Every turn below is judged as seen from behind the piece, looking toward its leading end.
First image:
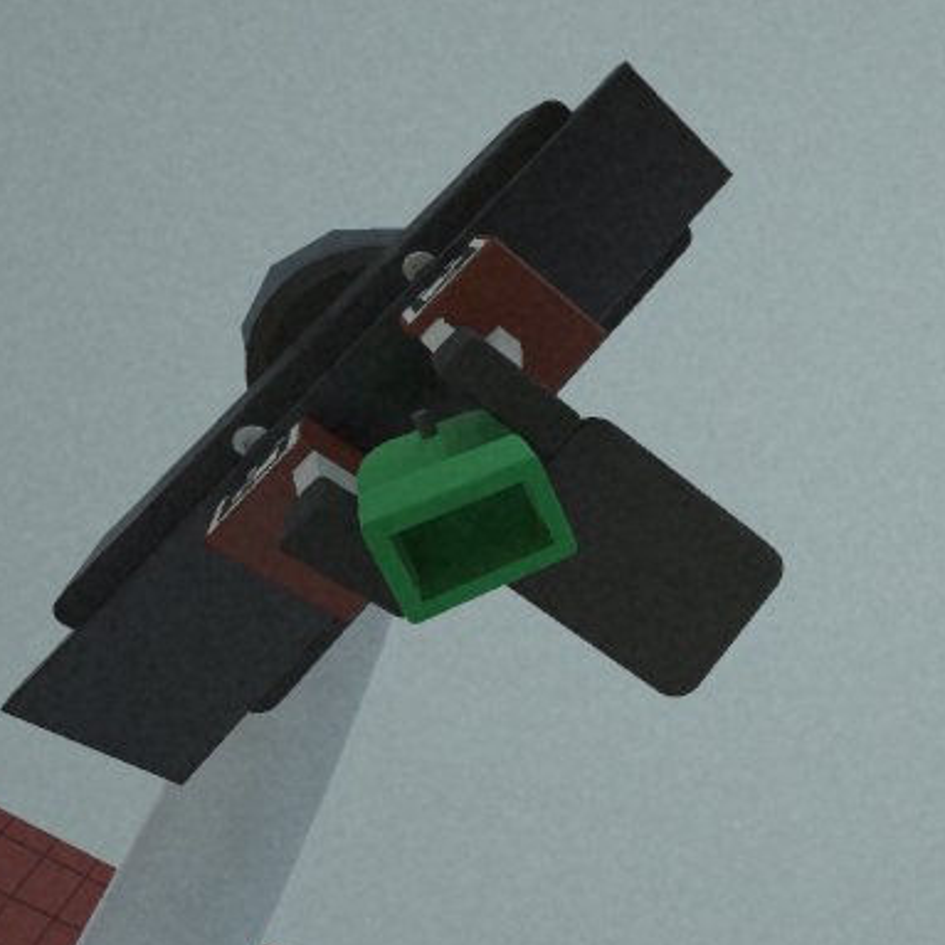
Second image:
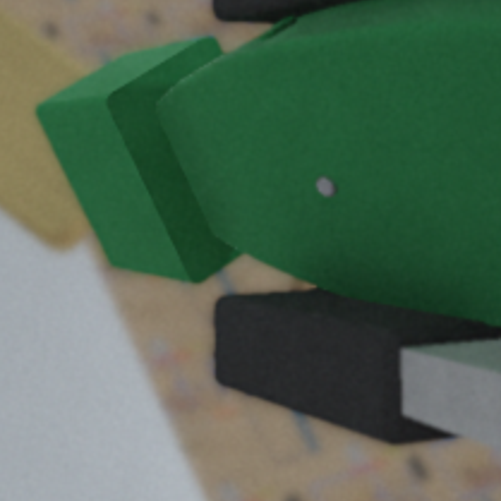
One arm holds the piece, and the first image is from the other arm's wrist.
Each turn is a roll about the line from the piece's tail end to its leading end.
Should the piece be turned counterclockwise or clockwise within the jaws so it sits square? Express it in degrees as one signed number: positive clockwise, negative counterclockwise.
28.3
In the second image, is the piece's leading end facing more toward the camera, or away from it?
away
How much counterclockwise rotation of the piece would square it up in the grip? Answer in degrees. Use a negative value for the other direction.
-28.3
